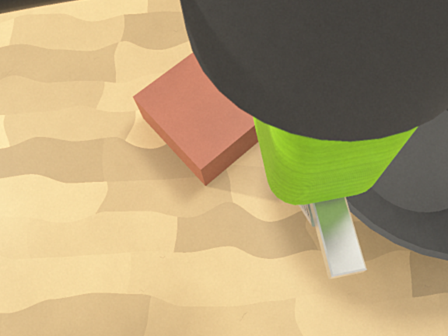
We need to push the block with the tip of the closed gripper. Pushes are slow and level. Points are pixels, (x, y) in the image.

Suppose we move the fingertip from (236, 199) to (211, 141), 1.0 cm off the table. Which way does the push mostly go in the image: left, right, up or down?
up

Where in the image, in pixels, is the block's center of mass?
(203, 115)

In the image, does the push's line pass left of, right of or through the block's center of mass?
Through it

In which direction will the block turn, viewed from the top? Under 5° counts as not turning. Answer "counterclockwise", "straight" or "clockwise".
straight
